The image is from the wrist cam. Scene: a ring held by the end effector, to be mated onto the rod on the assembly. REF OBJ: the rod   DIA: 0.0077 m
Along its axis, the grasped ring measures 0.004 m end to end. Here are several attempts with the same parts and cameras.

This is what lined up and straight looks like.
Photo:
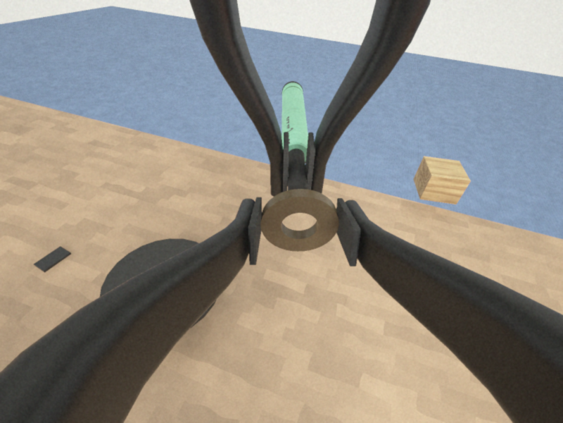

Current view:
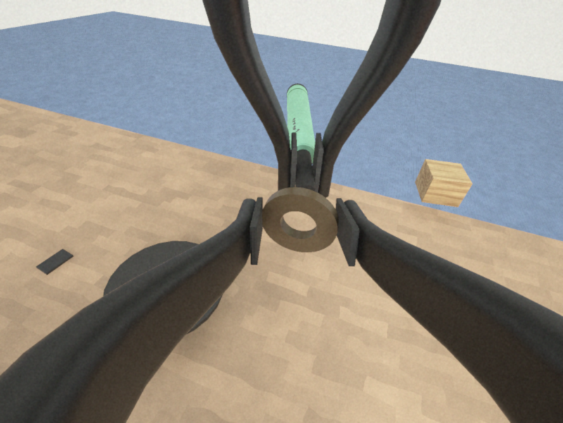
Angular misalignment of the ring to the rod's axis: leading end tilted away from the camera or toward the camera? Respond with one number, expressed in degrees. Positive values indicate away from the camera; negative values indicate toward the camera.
2

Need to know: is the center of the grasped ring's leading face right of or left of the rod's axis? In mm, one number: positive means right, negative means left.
-2

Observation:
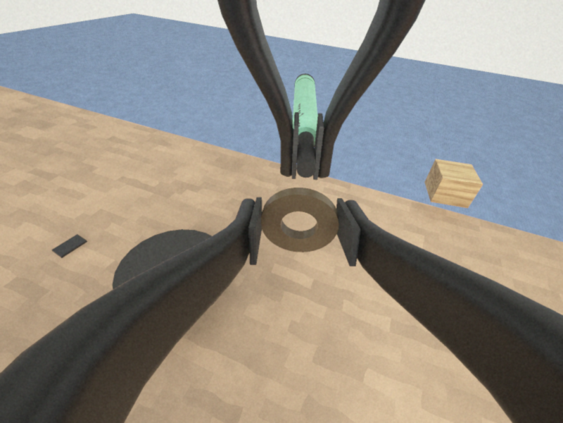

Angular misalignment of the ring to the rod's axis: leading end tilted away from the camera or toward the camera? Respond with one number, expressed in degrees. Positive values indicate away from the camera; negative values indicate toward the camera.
1

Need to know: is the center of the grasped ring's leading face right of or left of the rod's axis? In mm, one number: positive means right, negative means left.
-2

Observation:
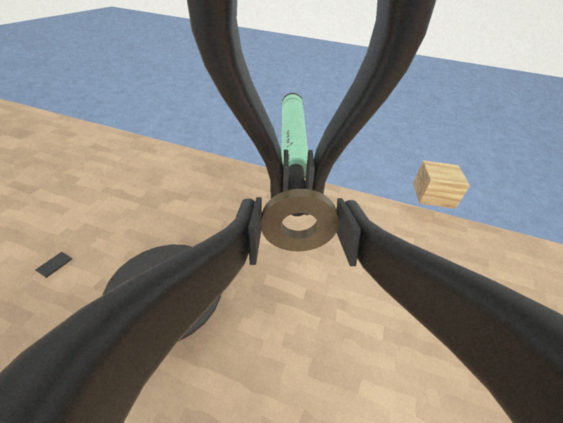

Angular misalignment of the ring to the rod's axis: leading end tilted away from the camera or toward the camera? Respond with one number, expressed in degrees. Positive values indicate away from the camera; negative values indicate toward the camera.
0

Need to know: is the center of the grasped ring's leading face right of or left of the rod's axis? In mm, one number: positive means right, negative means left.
0

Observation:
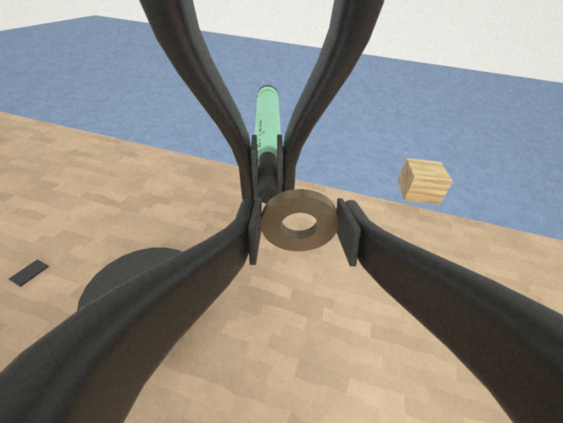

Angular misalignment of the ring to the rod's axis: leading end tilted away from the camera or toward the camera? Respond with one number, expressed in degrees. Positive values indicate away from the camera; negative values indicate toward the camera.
-1

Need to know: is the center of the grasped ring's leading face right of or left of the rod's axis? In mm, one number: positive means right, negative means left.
11

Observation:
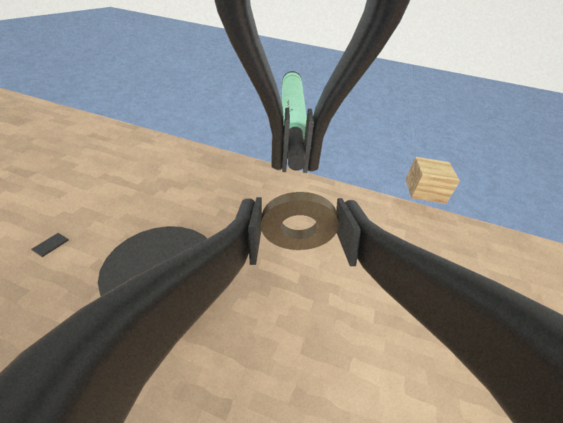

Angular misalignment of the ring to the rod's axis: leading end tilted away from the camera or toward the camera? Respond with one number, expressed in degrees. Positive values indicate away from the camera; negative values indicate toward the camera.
-6

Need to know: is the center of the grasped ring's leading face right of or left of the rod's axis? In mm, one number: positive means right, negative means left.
0

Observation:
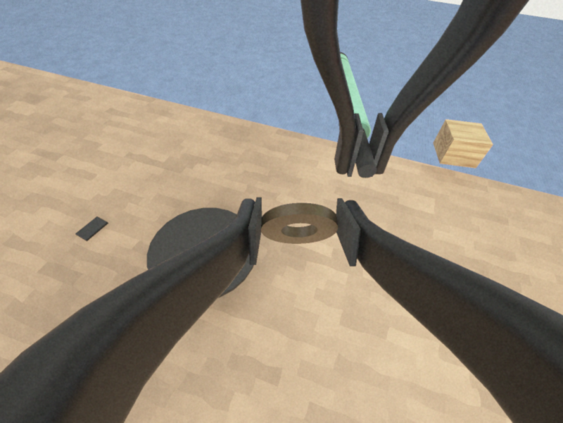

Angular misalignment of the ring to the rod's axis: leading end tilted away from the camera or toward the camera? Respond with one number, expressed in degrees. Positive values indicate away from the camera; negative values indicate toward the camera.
-13

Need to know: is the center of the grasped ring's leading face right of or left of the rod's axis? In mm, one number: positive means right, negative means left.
-28

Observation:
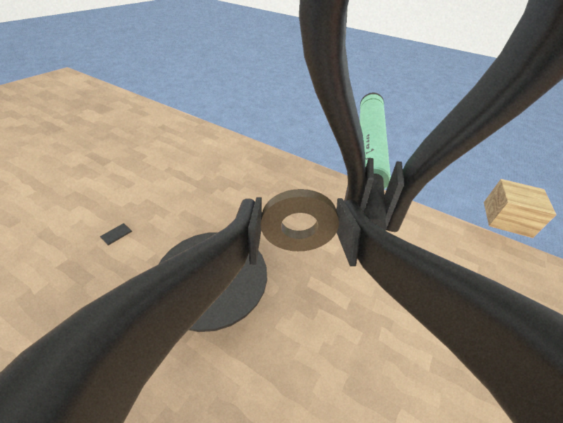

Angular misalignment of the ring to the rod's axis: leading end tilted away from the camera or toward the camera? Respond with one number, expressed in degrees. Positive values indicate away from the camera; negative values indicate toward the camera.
0

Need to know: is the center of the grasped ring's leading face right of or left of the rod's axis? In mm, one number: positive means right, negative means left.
-26
